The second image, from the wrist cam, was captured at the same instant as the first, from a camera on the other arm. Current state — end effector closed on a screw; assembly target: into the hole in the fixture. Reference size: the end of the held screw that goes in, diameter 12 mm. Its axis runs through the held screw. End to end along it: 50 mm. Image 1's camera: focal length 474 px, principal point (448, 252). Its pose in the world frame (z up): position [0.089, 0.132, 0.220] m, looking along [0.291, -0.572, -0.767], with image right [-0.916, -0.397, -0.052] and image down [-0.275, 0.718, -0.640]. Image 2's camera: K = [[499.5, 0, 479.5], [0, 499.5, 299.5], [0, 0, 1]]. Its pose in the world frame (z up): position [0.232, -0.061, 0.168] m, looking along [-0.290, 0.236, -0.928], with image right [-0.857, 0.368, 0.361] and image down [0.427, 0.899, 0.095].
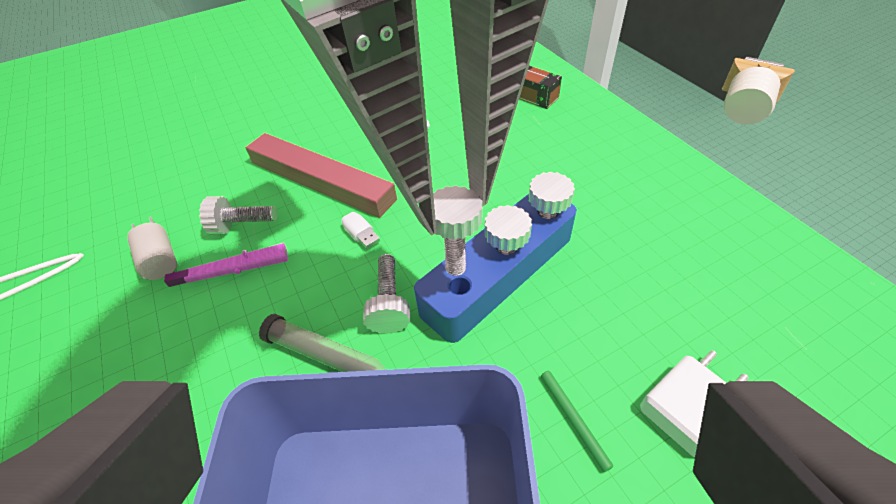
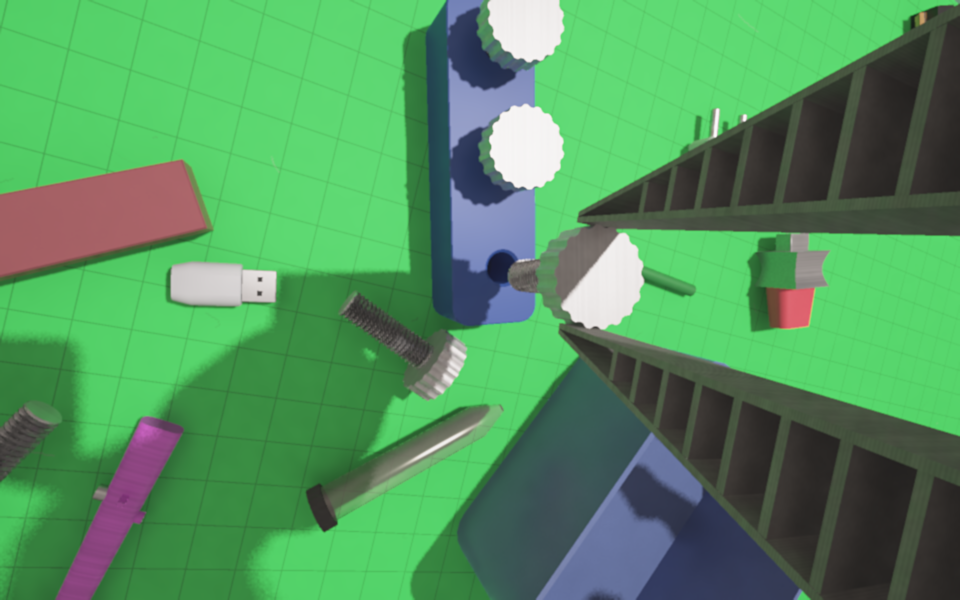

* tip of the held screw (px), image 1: (455, 268)
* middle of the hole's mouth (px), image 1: (459, 284)
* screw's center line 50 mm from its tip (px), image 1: (454, 204)
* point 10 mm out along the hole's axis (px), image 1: (459, 275)
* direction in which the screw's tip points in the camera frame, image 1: [0.03, 0.67, 0.74]
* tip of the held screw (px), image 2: (521, 276)
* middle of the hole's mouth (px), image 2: (502, 268)
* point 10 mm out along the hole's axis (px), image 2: (513, 269)
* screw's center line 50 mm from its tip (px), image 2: (600, 277)
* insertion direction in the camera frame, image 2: [-0.36, -0.10, 0.93]
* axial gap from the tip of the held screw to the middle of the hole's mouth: 18 mm
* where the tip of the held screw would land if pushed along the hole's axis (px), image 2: (502, 273)
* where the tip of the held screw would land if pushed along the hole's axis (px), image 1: (456, 286)
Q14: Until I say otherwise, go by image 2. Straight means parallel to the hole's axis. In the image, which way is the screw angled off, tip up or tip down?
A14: Tip down
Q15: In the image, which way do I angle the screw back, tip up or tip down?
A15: Tip up
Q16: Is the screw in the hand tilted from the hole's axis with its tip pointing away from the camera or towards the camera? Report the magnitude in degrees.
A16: away, 1 degree
